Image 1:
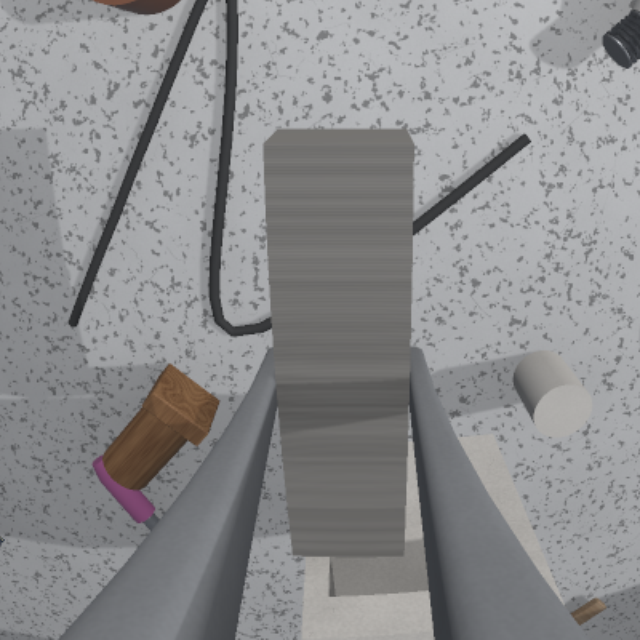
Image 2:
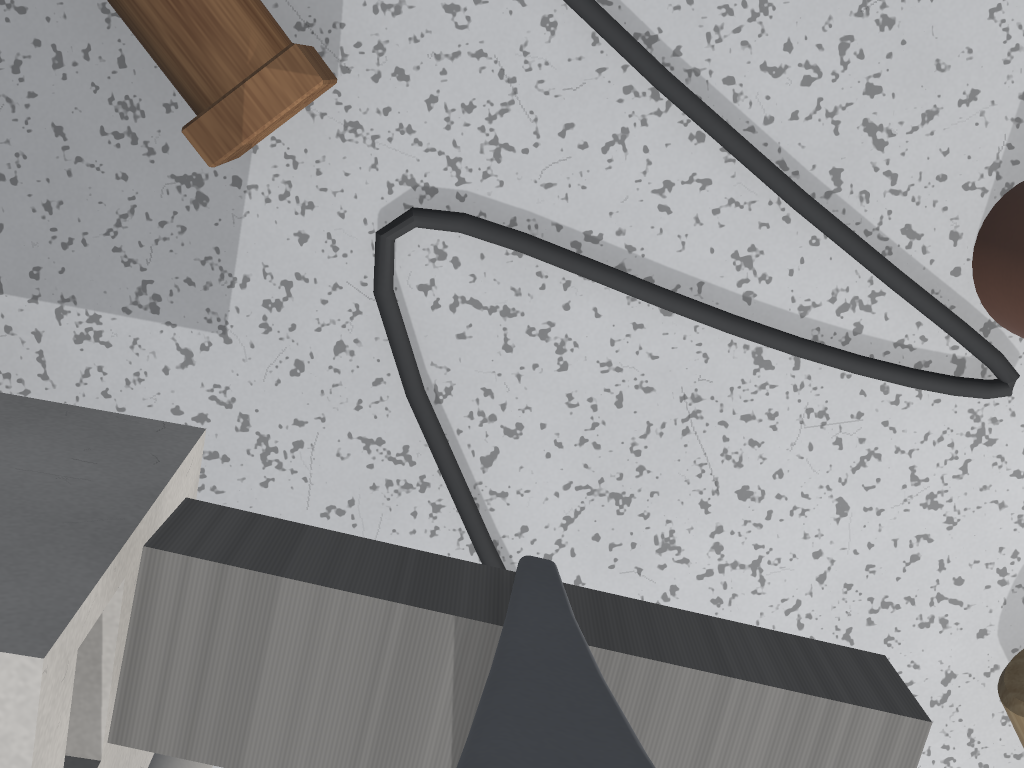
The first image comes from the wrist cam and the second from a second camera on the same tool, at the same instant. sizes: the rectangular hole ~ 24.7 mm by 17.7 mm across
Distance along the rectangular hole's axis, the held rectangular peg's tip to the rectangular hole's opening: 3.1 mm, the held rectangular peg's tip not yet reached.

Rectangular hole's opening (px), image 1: (385, 566)
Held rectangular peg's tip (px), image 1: (348, 531)
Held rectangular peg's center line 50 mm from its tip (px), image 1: (343, 347)
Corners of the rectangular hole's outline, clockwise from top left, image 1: (329, 543), (435, 536), (446, 588), (328, 596)
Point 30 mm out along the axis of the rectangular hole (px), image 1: (380, 462)
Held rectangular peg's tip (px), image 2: (148, 614)
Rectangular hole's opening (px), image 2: (90, 709)
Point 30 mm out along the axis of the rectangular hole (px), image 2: (353, 750)
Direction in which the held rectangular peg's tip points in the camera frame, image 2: [-0.97, -0.23, -0.05]
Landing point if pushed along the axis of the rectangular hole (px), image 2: (122, 610)
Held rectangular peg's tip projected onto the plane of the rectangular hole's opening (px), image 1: (349, 540)
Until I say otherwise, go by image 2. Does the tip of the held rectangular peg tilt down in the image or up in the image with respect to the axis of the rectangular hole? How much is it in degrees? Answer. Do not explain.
Up, 3°
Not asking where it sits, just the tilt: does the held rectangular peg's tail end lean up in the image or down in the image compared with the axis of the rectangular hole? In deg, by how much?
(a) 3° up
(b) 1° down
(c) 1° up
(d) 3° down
d
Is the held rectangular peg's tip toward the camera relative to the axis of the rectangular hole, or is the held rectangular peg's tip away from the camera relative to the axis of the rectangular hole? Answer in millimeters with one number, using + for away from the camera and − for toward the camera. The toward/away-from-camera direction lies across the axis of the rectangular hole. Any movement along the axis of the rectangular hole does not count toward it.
5
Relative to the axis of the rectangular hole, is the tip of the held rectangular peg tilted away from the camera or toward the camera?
Away
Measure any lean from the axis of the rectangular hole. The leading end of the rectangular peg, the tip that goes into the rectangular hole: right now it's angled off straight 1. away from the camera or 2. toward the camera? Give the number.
1
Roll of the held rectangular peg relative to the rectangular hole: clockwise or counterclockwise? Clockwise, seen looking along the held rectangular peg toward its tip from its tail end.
Clockwise
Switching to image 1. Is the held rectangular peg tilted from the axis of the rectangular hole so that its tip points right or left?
Left
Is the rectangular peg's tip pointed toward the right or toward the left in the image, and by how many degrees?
Toward the left, 2°
